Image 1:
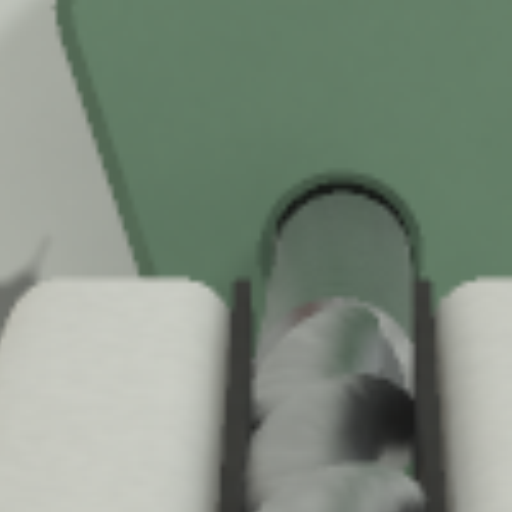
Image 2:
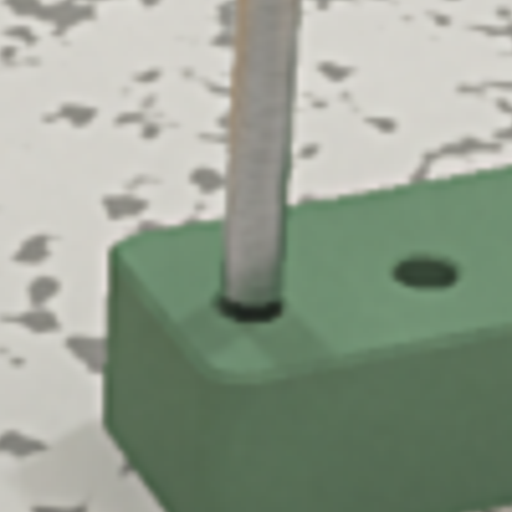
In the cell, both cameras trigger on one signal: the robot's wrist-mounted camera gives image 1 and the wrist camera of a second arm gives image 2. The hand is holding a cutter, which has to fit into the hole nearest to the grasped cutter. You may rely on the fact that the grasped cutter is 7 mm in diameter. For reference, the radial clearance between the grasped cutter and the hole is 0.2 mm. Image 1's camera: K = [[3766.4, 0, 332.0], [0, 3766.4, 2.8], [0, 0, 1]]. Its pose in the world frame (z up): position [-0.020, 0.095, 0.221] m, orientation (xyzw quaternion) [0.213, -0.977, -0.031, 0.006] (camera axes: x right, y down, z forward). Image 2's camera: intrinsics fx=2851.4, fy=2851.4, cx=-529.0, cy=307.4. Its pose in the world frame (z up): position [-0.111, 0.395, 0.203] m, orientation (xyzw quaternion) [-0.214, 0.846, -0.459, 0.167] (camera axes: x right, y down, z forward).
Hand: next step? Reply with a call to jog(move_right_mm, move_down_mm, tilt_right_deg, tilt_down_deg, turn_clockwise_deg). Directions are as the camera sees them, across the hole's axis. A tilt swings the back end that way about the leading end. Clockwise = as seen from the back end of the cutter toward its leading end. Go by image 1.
jog(-0.1, -0.1, 0, 0, 0)
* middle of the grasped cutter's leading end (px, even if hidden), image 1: x=342, y=258
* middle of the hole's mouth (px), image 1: x=340, y=253
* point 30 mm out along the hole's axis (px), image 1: x=340, y=340
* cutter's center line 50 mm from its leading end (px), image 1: x=334, y=426
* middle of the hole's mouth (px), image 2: x=249, y=303
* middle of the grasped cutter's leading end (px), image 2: x=251, y=293
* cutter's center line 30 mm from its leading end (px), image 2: x=265, y=59
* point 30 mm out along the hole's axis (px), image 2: x=265, y=69
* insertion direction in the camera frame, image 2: [0.09, 0.85, 0.52]
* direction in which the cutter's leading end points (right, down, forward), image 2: [0.09, 0.85, 0.52]
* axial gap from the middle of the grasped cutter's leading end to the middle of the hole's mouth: 1.4 mm
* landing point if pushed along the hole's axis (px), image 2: x=250, y=303
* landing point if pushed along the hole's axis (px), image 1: x=342, y=254
